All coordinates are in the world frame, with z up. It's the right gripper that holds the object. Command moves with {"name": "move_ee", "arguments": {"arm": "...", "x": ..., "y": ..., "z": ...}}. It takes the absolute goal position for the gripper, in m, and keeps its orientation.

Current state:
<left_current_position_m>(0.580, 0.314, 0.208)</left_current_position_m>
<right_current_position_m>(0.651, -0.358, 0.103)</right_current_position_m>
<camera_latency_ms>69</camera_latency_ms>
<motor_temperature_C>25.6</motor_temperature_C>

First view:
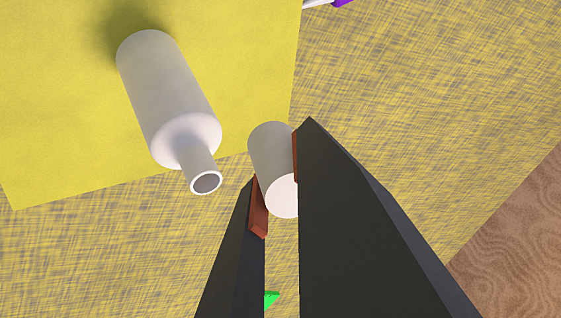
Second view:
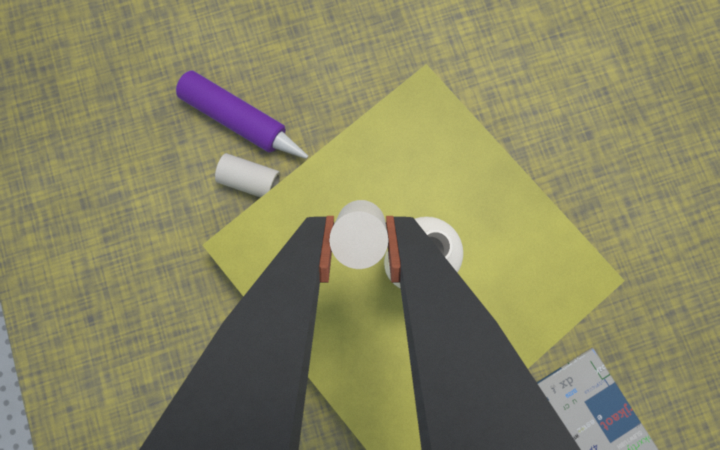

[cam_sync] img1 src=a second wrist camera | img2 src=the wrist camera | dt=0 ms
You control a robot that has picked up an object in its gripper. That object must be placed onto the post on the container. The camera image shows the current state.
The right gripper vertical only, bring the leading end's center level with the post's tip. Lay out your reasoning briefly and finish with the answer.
Now at (0.651, -0.358, 0.103)
Move by (0.000, 0.000, -0.002)
x: 0.651 + 0.000 = 0.651
y: -0.358 + 0.000 = -0.358
z: 0.103 - 0.002 = 0.101
Final answer: {"name": "move_ee", "arguments": {"arm": "right", "x": 0.651, "y": -0.358, "z": 0.101}}
